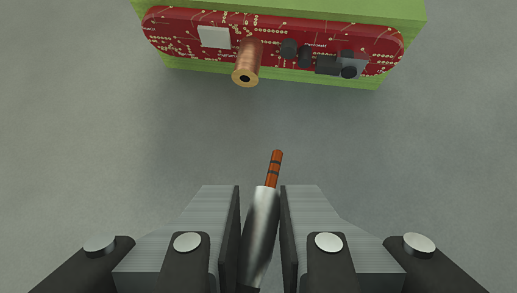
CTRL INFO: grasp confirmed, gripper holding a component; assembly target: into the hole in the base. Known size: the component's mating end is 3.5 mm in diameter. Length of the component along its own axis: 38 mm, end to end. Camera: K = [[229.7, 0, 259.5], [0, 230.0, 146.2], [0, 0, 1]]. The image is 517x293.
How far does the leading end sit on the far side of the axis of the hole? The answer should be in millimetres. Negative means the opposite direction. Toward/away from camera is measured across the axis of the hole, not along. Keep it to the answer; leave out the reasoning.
+3.8
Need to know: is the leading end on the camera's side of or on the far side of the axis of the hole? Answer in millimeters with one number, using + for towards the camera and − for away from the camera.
-3.8
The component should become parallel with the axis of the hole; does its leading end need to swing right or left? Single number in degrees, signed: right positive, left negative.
-6
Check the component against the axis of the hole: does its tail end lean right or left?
left
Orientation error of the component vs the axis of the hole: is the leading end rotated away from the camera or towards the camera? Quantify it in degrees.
6 degrees away
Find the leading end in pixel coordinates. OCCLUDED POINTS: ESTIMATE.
[278, 151]
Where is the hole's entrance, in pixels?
[244, 78]
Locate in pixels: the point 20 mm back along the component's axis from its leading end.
[264, 212]
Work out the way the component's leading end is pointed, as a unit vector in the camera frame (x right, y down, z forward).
[0.23, -0.85, 0.47]
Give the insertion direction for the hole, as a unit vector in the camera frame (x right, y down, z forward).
[0.14, -0.92, 0.38]
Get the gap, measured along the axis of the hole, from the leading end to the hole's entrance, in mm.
23.0
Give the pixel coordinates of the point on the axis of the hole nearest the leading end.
[232, 139]
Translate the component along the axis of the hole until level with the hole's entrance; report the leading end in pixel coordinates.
[285, 92]
